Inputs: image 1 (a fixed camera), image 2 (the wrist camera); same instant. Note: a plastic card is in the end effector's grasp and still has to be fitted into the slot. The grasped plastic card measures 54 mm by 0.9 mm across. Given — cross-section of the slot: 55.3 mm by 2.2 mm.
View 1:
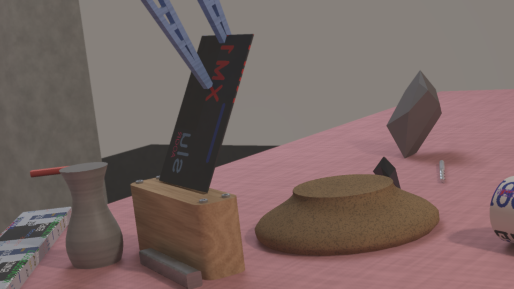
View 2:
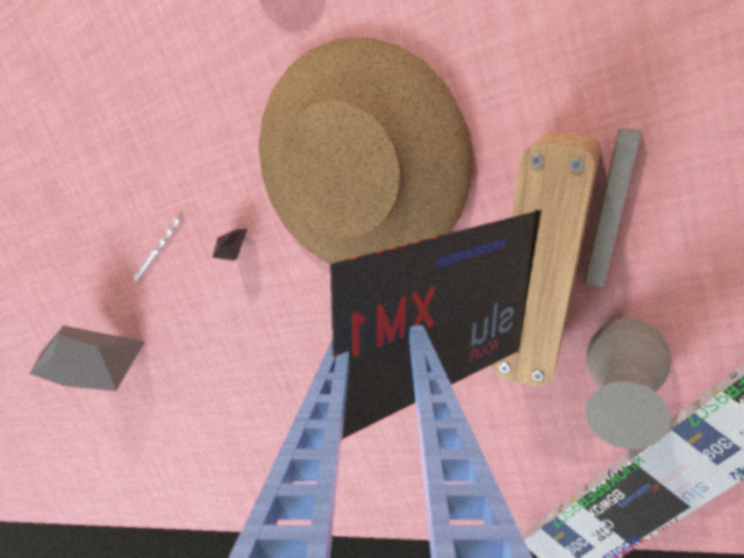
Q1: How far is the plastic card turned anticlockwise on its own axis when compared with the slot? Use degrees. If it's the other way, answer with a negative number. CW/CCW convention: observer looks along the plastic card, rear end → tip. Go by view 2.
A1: 3
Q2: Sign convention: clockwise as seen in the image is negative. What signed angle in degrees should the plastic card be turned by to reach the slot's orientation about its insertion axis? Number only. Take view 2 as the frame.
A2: -3
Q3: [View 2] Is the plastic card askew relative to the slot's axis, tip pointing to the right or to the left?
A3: right
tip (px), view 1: (182,186)
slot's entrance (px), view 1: (182,187)
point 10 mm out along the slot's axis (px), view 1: (179,169)
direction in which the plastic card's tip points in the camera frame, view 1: [-0.28, 0.96, -0.09]
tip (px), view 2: (526,284)
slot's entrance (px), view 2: (526,284)
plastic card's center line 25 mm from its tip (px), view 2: (481,302)
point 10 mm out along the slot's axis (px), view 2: (521,294)
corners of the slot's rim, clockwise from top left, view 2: (535,210), (541,211), (518,351), (512,349)
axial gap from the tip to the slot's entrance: 0 mm
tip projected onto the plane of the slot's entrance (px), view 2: (526,284)
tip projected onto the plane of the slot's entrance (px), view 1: (182,187)
